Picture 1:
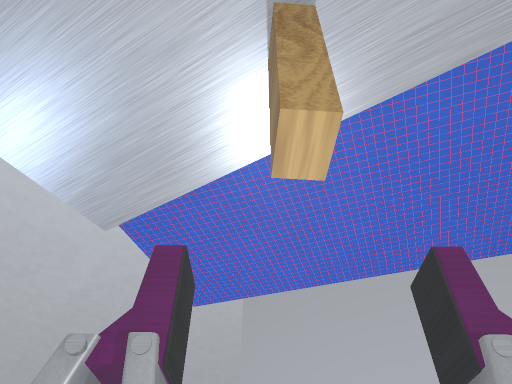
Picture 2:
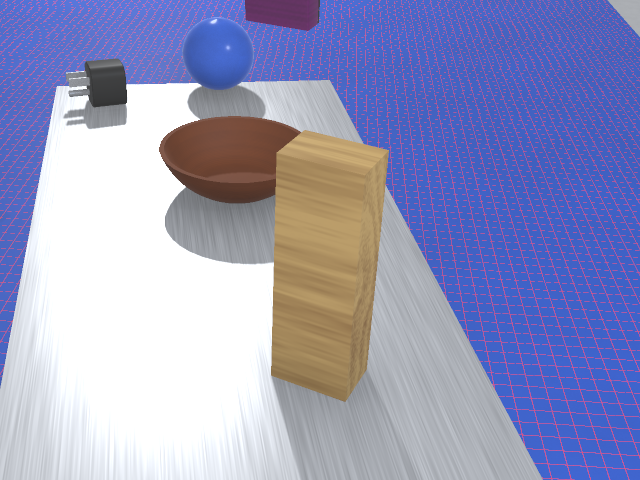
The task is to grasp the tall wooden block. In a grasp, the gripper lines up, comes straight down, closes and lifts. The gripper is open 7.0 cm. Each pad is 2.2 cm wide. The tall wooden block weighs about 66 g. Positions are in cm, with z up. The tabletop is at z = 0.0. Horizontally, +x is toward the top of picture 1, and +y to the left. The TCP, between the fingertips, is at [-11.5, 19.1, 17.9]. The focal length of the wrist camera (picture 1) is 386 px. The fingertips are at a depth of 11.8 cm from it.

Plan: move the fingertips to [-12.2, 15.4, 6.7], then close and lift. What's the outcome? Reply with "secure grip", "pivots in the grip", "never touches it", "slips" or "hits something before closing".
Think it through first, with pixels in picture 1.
Open fingertips: [289, 93] and [424, 93]
Their height above the table: 6.7 cm
Way in: a finger hits the tall wooden block at [292, 168].
Answer: hits something before closing

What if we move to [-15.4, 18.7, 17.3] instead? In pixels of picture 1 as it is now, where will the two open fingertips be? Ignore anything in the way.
[215, 311] and [396, 313]

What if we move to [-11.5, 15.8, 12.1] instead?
[287, 148] and [458, 149]

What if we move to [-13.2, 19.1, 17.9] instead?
[197, 294] and [404, 296]

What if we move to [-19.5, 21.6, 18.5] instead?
[155, 379] and [313, 380]
